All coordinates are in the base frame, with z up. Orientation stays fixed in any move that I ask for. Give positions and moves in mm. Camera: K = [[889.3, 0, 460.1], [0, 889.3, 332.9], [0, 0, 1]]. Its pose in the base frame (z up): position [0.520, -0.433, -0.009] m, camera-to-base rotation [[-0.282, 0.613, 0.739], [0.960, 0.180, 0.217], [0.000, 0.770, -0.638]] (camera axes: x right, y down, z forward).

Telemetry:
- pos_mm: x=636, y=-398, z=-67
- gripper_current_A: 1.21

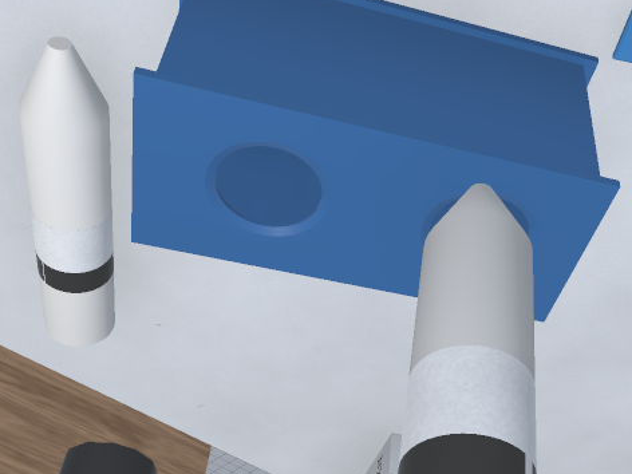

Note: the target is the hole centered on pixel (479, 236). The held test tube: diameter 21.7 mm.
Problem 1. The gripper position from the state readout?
x=636, y=-398, z=-67

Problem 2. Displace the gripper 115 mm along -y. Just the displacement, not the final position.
x=0, y=-115, z=0

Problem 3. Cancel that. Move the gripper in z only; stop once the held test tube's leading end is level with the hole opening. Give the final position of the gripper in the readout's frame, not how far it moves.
x=636, y=-398, z=-76

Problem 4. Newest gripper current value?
1.21 A
